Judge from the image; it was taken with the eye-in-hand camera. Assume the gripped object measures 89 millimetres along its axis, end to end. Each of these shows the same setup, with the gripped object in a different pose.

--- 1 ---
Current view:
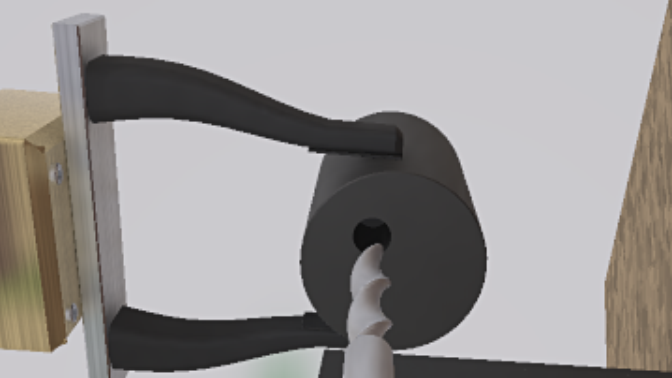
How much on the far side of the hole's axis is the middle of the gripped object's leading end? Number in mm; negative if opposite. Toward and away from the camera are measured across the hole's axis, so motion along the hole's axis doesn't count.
0.0

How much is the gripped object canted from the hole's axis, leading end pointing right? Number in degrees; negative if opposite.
0
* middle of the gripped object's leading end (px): (371, 260)

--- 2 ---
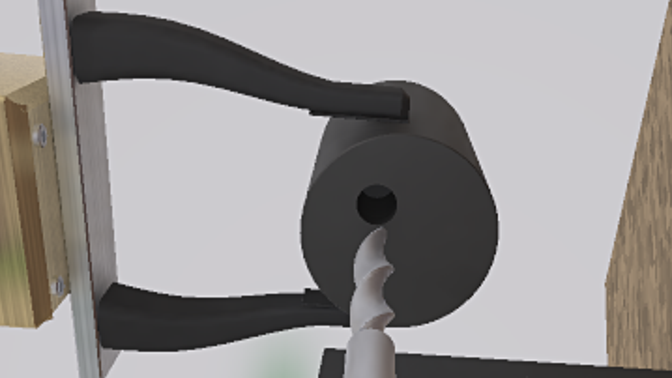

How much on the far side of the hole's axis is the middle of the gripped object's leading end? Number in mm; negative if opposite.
6.4

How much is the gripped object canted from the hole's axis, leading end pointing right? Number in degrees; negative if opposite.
1
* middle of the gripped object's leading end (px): (375, 244)

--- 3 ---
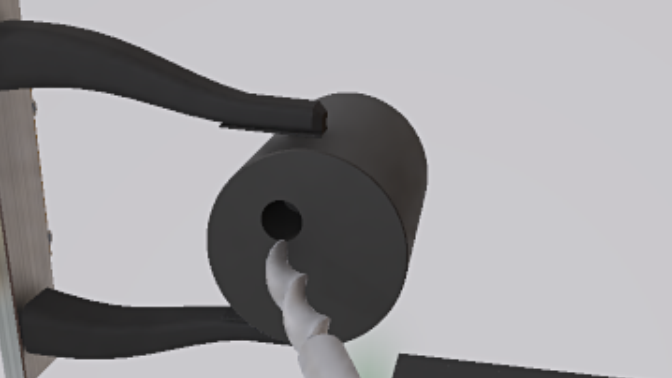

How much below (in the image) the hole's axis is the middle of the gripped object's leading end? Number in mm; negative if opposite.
6.9

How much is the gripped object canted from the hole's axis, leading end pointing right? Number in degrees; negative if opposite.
-21
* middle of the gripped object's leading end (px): (276, 257)

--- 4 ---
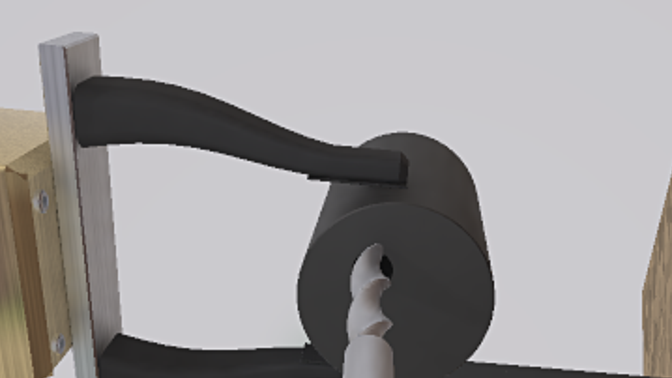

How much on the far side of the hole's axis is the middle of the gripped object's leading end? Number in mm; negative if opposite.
-2.7

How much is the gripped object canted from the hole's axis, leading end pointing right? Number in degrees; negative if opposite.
-3
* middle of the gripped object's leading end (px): (371, 260)
